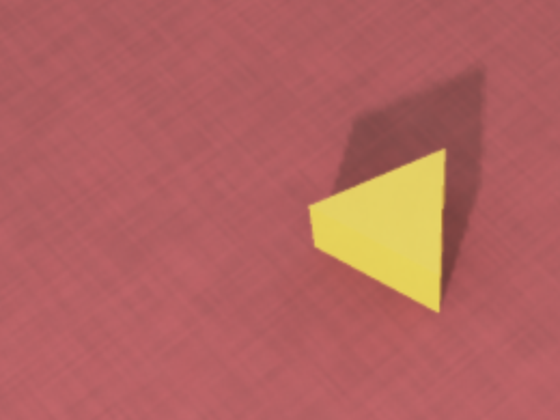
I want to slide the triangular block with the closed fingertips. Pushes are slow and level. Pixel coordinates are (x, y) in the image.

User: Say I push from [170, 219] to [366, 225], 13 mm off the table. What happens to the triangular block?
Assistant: It slides along with almost no turn.
